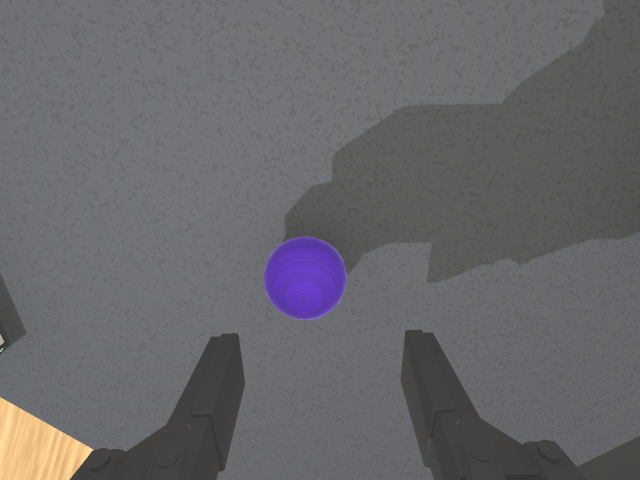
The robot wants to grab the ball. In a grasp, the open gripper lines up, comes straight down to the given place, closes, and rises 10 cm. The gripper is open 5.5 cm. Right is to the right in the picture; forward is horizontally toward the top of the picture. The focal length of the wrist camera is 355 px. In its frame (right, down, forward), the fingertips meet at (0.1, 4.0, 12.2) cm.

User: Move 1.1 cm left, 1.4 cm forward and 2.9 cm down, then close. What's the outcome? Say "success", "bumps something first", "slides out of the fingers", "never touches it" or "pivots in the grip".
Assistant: success

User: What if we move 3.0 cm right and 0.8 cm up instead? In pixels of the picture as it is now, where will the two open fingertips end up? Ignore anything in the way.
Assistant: (331, 377) and (502, 373)

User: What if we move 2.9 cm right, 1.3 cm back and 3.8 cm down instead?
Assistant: (325, 322) and (445, 320)
